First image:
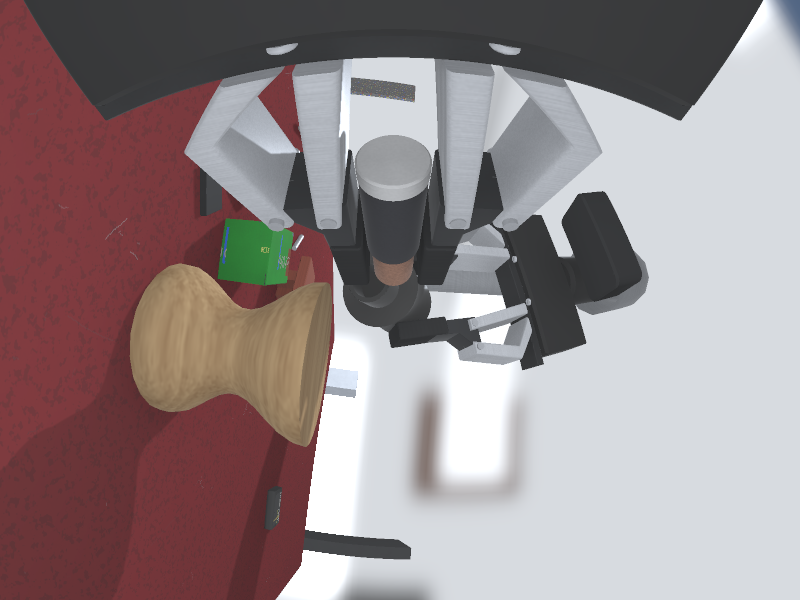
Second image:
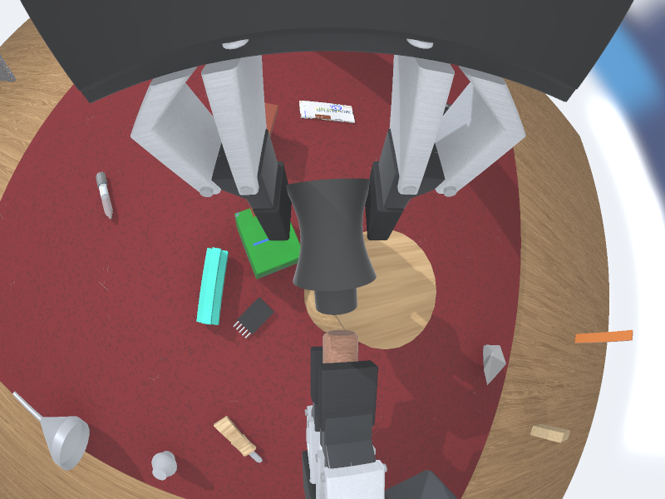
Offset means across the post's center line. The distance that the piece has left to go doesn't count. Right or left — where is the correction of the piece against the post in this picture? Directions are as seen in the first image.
Right
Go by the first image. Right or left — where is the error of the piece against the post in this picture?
Left
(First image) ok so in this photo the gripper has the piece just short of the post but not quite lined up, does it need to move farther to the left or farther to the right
farther to the right
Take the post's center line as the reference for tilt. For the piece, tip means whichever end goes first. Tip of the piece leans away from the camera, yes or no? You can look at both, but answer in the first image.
No
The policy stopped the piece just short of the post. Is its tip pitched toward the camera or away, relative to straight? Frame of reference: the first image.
Its tip is pitched toward the camera.
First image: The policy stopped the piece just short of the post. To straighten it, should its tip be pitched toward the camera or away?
Its tip should be pitched away from the camera.
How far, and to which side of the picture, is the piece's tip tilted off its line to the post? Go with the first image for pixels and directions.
16° to the left
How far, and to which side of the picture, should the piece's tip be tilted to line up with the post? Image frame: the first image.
16° to the right
